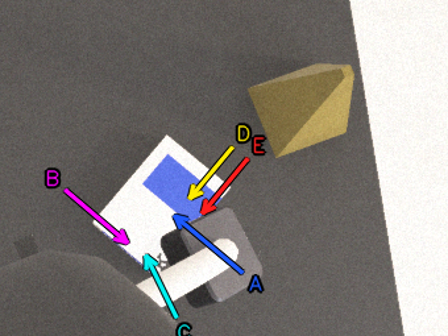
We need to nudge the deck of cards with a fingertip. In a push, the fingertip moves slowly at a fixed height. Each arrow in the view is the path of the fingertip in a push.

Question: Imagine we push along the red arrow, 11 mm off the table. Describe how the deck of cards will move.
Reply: It slides, and turns clockwise by about 25° (seen from above).
